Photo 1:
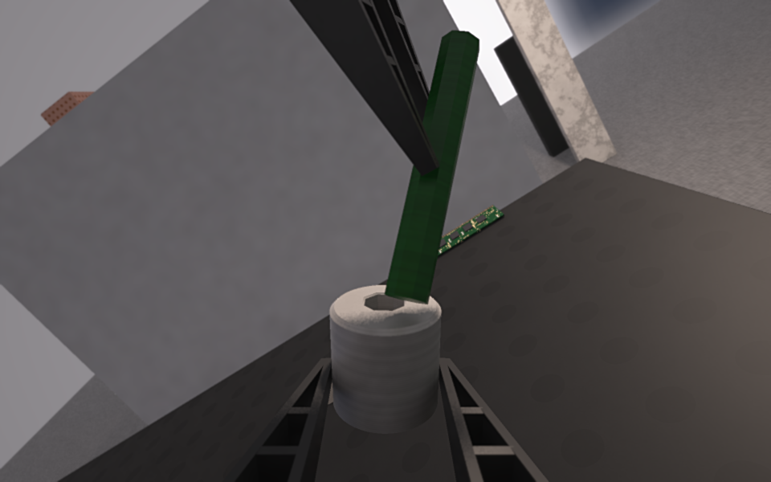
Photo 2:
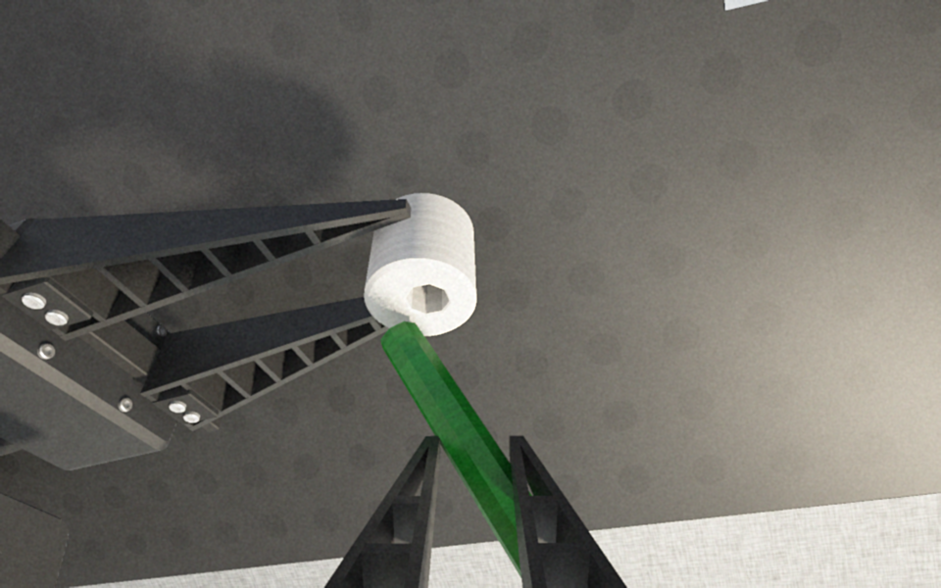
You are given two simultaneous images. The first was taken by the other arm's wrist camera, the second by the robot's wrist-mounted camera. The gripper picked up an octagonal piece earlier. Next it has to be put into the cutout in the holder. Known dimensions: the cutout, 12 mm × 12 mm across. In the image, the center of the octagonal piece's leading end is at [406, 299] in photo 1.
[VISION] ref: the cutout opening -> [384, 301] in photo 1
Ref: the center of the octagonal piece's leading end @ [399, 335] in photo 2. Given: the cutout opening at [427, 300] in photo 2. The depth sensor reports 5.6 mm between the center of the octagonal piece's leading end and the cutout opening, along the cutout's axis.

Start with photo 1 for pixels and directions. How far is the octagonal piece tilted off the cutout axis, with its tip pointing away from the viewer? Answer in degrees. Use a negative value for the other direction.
-28.0

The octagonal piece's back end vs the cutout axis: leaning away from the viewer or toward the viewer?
away

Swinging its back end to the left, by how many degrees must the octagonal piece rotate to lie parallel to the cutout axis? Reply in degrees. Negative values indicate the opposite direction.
12.1

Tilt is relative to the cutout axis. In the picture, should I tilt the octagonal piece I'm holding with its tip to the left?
No

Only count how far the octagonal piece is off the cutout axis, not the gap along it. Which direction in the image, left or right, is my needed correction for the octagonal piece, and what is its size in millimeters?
Left, 6.3 mm

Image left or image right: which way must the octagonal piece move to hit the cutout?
Image left

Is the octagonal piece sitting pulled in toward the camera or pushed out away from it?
Pulled in toward the camera, 11.1 mm.

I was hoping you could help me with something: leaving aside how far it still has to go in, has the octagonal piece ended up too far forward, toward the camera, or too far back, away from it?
forward
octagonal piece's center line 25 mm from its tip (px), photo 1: [424, 213]
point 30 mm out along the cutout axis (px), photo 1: [384, 203]
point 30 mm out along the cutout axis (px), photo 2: [423, 386]
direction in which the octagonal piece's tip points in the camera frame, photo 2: [-0.52, -0.66, 0.54]
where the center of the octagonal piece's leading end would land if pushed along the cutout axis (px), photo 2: [400, 321]
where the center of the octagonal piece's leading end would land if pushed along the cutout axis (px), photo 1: [406, 317]

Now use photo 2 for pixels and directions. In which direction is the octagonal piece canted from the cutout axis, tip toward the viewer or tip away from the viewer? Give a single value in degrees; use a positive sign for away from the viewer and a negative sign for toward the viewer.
-0.4
